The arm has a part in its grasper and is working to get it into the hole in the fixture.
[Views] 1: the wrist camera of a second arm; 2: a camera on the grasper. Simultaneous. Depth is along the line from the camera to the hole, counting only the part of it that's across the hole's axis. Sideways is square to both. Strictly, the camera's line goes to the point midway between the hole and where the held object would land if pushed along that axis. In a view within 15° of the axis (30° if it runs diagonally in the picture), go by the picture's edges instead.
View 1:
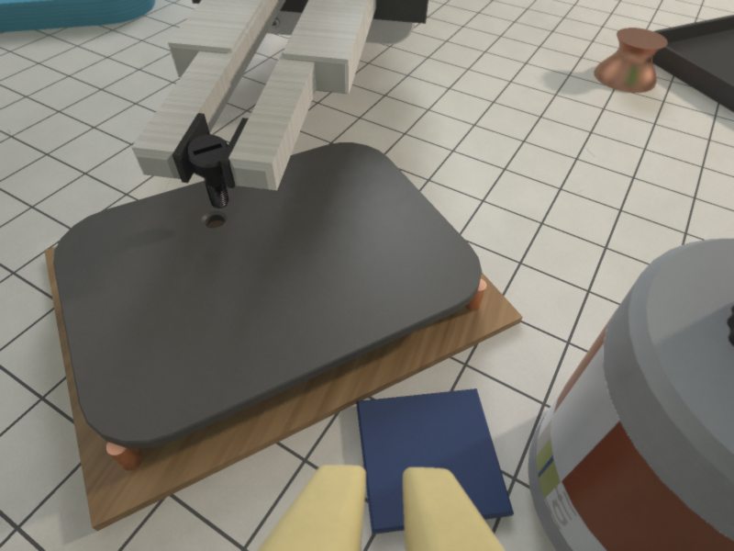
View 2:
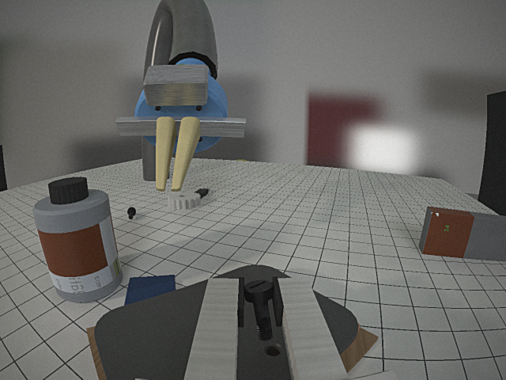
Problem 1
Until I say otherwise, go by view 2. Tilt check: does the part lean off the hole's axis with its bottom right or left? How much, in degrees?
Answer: right, 10 degrees
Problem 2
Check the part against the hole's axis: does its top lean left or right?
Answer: left
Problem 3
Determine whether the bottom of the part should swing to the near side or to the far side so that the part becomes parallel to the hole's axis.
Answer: far side
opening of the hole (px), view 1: x=214, y=219
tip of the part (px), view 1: x=219, y=201
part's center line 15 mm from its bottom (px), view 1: x=212, y=171
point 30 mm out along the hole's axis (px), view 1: x=191, y=141
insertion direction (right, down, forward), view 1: [-0.02, 0.65, 0.76]
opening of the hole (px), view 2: x=273, y=349
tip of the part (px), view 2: x=265, y=337
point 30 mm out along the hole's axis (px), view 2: x=278, y=297
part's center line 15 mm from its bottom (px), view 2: x=261, y=306
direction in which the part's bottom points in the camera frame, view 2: [0.14, 0.99, 0.01]
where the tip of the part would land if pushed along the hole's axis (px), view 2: x=265, y=349
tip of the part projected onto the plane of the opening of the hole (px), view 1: x=224, y=220
